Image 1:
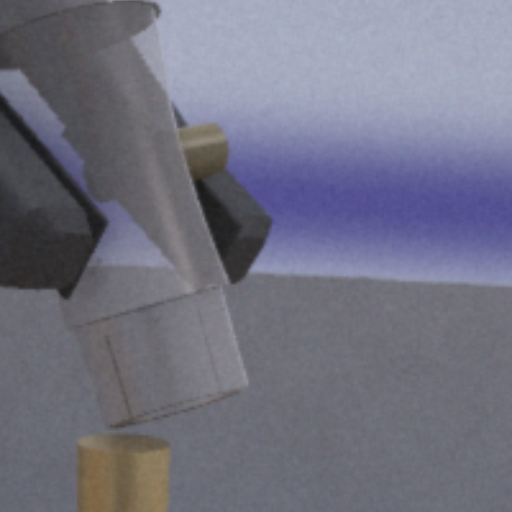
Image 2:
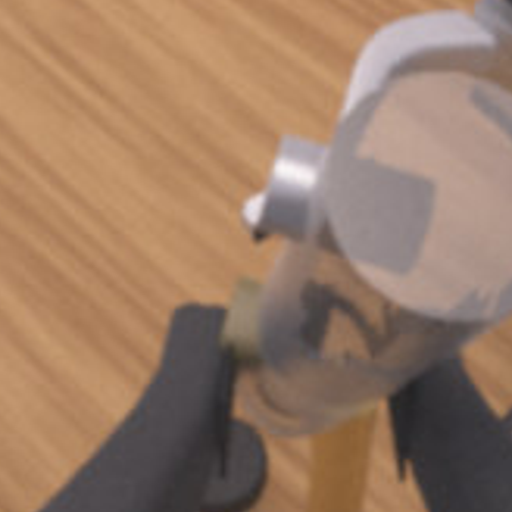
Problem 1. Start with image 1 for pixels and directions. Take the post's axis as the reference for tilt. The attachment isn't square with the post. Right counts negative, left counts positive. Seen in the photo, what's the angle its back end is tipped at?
18°
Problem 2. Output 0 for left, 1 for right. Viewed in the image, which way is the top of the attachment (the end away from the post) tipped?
0
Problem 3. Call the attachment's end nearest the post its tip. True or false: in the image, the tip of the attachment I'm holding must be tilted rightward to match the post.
False
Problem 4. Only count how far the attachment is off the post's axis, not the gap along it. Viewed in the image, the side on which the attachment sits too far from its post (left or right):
Right
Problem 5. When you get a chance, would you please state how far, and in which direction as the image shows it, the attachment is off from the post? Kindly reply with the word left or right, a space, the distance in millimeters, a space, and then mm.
right 5.5 mm
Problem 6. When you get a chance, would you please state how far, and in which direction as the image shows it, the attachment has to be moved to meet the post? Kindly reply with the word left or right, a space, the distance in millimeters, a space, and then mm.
left 5.5 mm
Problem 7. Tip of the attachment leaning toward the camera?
Yes
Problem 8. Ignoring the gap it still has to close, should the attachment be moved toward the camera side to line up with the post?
Yes
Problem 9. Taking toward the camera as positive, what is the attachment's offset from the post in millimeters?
-6.0 mm
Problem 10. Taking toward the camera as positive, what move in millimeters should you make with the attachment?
6.0 mm
